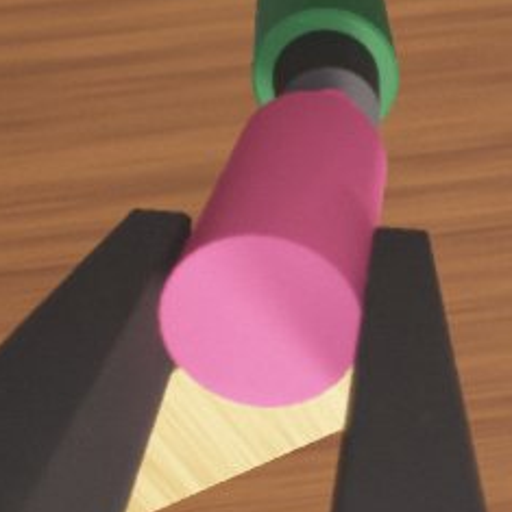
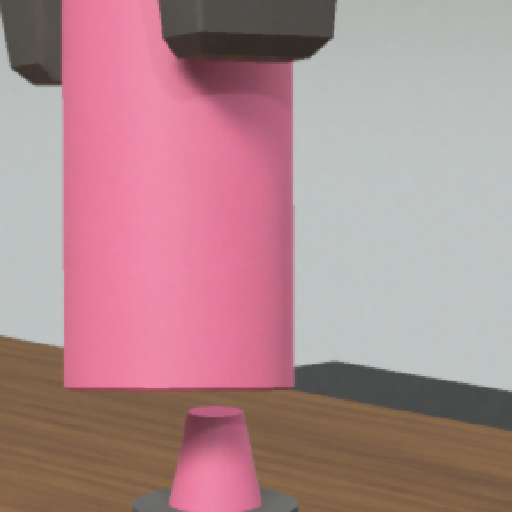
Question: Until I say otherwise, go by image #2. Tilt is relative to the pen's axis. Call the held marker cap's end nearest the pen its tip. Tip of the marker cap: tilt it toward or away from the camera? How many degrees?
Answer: Away, 9°

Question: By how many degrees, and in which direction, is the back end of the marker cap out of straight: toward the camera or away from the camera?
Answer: 9°, away from the camera

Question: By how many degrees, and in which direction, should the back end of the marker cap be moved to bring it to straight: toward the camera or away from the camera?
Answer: 9°, toward the camera

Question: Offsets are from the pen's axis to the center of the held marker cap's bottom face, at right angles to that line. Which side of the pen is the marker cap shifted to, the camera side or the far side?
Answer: The far side, 0.9 mm.

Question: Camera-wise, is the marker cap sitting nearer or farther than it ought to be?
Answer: farther

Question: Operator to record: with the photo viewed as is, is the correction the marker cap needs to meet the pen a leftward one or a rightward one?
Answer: Rightward

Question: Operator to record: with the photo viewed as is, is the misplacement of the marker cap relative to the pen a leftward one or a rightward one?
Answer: Leftward
